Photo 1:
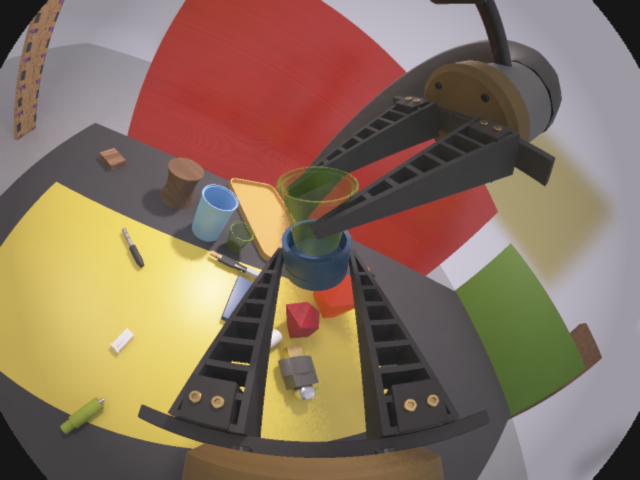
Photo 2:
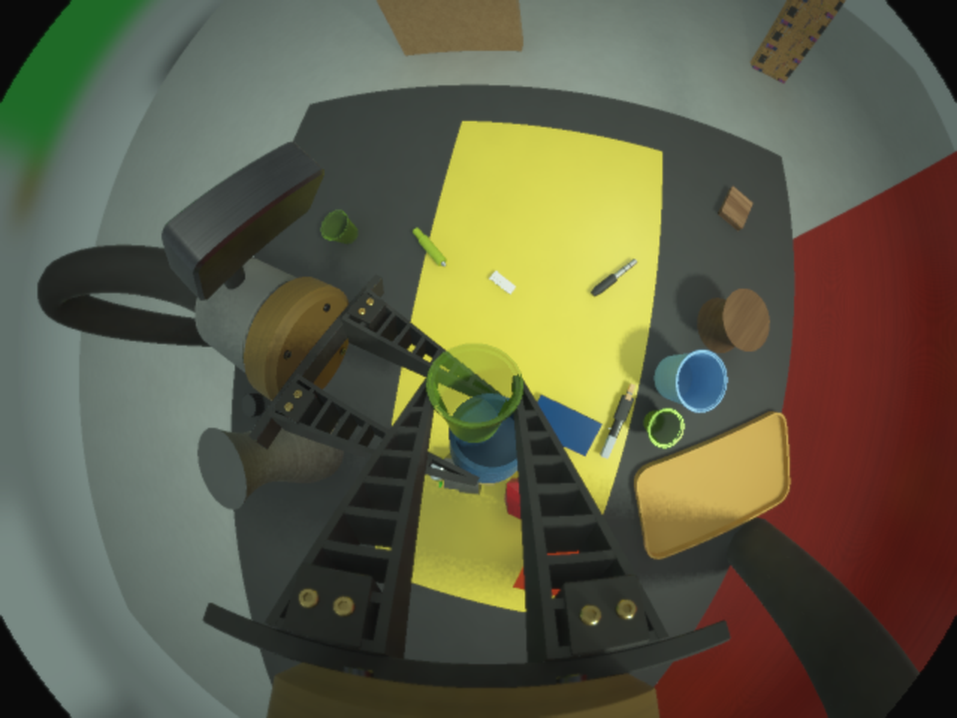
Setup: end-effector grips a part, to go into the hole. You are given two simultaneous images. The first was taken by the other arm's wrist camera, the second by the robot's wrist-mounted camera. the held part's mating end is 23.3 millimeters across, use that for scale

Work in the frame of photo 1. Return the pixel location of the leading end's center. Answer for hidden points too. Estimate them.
(316, 240)
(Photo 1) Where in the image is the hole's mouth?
(316, 238)
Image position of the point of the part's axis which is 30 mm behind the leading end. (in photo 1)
(317, 188)
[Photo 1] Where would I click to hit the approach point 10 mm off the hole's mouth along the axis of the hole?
(316, 223)
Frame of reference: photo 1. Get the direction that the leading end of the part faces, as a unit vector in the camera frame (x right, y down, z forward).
[-0.02, 0.76, 0.65]
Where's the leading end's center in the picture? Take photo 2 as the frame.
(473, 419)
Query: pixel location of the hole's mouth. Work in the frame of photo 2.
(491, 431)
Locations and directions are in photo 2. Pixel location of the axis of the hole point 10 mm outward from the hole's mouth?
(493, 423)
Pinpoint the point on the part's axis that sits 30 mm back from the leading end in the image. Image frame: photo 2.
(474, 386)
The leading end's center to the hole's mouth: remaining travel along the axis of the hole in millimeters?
5.8 mm
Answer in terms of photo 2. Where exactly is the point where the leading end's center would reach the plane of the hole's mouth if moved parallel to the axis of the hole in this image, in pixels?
(473, 423)
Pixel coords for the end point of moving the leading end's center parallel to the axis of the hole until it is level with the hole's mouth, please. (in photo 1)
(316, 248)
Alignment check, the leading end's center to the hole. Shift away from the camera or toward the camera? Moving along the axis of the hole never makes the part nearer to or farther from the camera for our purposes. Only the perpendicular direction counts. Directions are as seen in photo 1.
away
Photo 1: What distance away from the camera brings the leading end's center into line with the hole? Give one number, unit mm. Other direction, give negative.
9.4
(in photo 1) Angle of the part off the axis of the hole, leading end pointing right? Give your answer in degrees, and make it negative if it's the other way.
0
